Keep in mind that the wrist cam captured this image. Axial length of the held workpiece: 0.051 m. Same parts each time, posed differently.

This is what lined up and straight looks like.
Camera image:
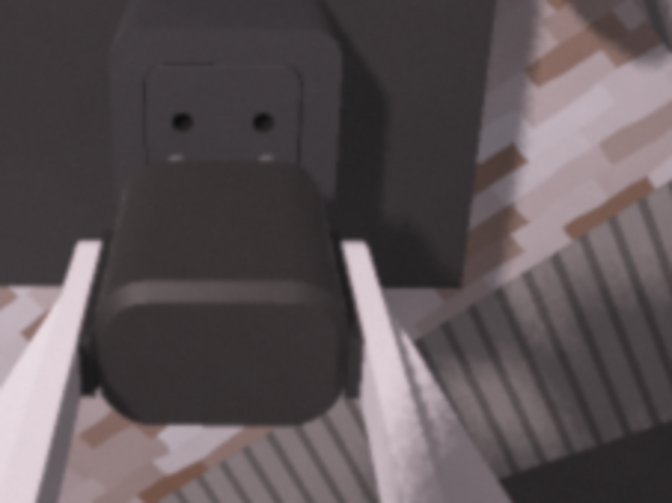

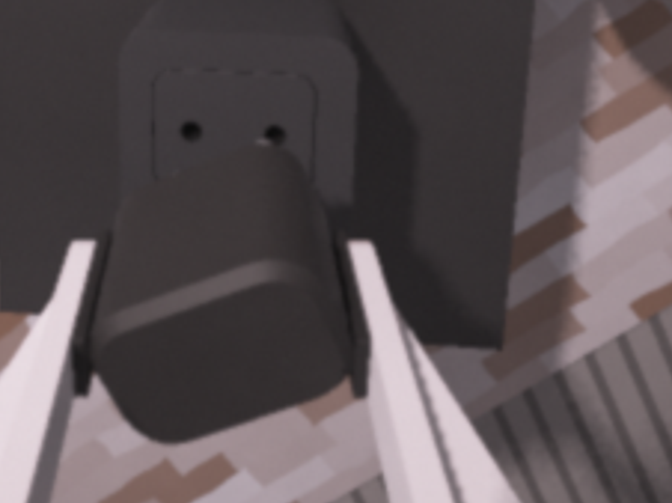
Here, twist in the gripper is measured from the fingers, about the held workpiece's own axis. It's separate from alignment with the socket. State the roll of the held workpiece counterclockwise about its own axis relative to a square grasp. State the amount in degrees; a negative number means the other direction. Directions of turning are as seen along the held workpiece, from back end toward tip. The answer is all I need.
+24

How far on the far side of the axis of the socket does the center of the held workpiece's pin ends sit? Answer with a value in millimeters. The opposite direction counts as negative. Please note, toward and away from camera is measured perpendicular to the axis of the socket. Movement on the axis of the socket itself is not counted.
+2.0

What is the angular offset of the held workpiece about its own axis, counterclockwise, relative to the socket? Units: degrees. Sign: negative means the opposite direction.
+24
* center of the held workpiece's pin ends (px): [222, 162]
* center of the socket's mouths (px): [232, 133]
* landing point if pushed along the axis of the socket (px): [227, 140]

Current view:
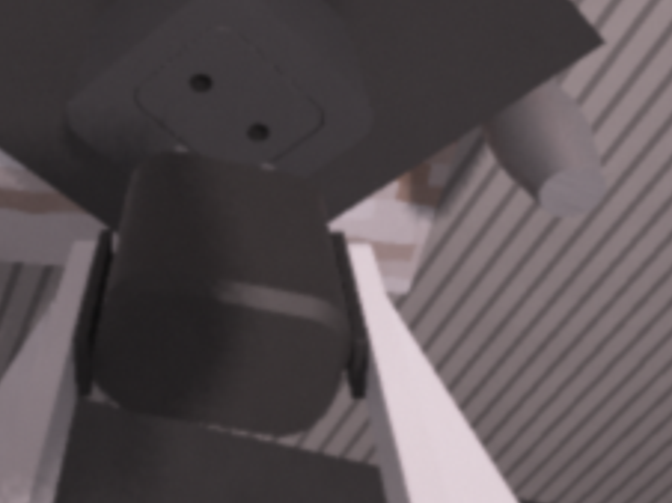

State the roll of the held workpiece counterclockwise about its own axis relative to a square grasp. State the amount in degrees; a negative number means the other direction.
-13

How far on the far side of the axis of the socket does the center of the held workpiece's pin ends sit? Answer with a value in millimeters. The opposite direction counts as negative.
+4.5

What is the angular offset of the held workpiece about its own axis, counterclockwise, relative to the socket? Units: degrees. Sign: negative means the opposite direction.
+34
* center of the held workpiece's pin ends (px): [222, 162]
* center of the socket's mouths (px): [230, 108]
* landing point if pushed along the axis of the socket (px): [222, 124]
